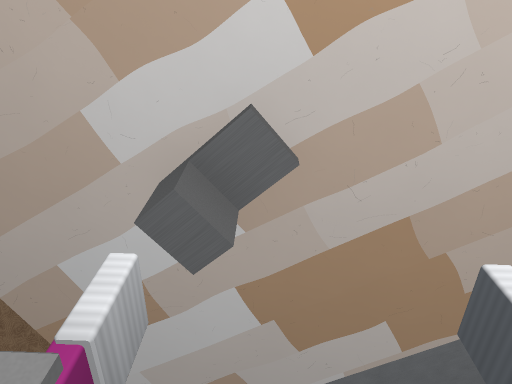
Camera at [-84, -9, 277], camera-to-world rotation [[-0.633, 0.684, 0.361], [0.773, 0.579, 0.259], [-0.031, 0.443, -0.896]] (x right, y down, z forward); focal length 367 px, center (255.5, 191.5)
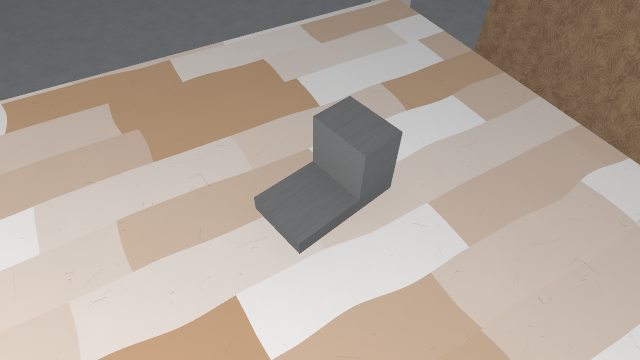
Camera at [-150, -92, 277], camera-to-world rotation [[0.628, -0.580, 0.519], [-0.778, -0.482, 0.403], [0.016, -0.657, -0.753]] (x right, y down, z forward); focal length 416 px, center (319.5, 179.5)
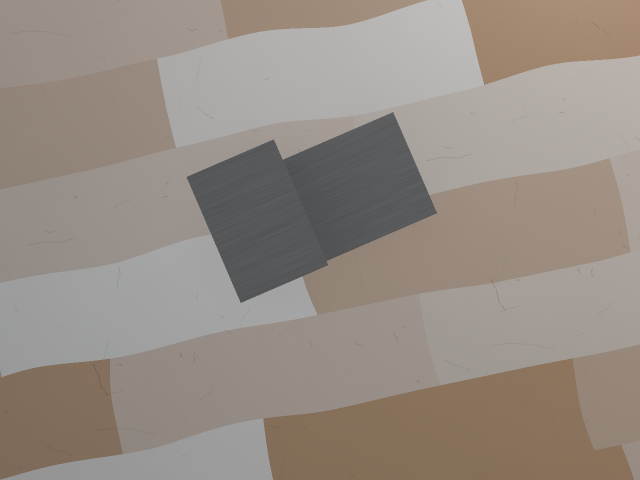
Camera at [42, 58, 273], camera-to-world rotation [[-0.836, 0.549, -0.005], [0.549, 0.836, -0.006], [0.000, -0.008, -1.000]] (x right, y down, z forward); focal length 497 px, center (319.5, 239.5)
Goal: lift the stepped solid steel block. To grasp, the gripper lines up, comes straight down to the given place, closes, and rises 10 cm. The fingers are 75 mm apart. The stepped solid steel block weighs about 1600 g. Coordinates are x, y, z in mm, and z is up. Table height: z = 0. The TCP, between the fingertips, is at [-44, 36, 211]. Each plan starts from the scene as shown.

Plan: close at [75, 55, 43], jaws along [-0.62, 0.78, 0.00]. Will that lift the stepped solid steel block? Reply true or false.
false

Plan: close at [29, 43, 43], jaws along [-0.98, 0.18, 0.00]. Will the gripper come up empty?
Yes

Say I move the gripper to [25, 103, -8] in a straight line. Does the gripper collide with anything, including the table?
Yes

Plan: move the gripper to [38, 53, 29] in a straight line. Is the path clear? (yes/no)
no

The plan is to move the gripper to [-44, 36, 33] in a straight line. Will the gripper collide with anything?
No.
